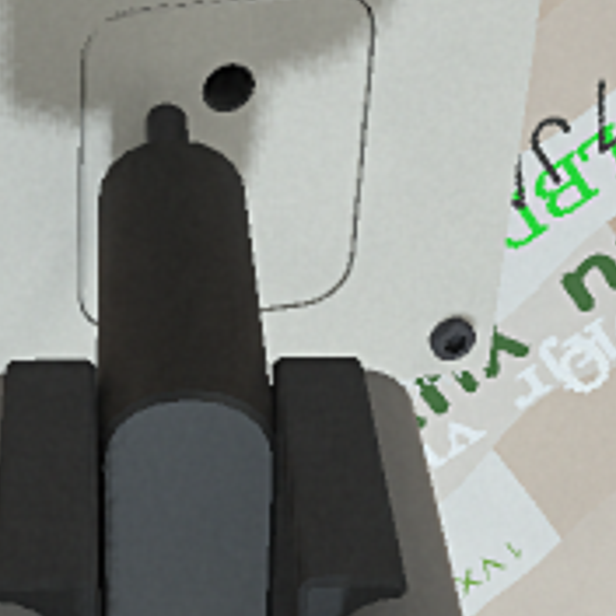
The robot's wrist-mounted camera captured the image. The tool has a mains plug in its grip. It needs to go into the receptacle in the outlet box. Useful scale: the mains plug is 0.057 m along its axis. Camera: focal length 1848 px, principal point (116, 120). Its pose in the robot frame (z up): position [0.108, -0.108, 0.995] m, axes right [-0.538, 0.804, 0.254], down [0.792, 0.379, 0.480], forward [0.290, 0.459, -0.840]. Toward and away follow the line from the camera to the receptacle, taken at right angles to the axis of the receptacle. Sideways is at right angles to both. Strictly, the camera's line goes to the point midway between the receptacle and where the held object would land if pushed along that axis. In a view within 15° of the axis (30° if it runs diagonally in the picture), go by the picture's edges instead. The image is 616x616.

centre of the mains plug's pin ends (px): (165, 197)
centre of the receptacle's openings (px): (224, 166)
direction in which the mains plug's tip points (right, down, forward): [-0.01, -0.49, 0.87]
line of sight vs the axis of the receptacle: 36°
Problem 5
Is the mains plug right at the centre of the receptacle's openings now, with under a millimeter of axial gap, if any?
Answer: yes
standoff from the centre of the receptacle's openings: 0.7 mm
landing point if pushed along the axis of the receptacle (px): (163, 194)
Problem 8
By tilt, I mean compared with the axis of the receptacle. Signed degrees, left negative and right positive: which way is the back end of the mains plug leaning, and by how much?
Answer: -13°
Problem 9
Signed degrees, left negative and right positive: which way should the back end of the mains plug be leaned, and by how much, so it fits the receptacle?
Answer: +13°
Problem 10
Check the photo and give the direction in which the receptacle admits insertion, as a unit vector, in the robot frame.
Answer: [0.00, 0.00, -1.00]
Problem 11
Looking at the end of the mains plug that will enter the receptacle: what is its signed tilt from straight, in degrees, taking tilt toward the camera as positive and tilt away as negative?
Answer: -7°
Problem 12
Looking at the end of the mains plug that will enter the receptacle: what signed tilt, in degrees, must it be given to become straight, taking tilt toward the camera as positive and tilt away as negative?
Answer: 7°
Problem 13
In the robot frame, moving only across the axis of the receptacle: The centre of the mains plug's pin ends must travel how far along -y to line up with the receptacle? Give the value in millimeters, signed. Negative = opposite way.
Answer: -4.2
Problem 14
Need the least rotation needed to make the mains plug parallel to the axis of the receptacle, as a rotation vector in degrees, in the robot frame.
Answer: [-12, -8, 0]
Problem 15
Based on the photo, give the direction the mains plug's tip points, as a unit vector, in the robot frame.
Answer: [-0.13, 0.21, -0.97]
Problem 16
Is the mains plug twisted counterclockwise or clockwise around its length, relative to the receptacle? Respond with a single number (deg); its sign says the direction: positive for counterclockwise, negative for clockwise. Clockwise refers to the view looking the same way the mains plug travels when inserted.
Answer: 1
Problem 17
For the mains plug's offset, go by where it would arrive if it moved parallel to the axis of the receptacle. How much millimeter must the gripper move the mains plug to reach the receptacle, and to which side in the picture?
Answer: 7.1 mm to the right
